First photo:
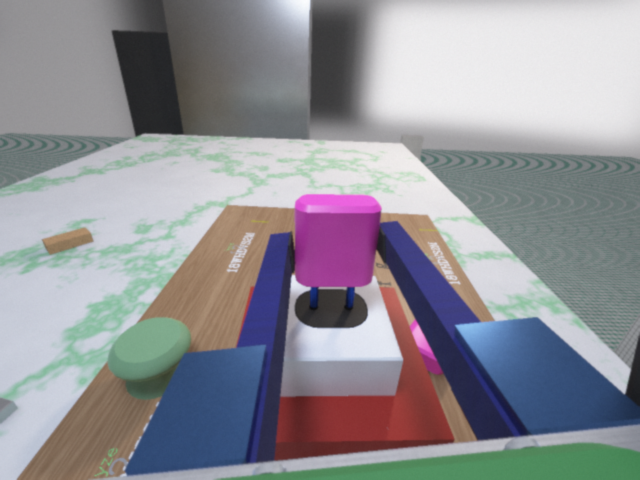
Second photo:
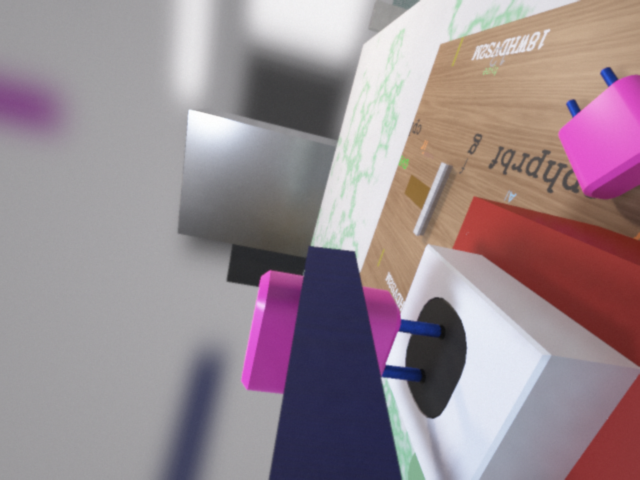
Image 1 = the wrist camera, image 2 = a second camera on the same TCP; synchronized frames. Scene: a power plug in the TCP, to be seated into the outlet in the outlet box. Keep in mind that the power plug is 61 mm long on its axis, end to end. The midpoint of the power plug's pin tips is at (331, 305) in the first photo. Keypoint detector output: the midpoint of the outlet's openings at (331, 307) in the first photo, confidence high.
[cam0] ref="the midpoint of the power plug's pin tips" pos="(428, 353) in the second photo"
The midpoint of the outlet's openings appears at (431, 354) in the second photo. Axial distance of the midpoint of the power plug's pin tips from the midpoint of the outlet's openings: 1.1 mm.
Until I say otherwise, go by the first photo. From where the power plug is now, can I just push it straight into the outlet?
Yes. It's lined up and straight, so slide it straight in.
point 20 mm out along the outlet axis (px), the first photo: (333, 276)
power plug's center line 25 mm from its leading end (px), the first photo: (334, 266)
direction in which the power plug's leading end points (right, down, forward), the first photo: [-0.03, 0.88, 0.47]
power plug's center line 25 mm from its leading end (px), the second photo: (359, 344)
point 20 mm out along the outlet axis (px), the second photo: (377, 346)
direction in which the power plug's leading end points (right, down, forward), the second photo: [0.97, 0.19, 0.16]
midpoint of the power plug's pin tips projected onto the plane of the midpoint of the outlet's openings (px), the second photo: (431, 354)
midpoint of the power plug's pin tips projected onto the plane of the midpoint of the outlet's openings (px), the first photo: (331, 307)
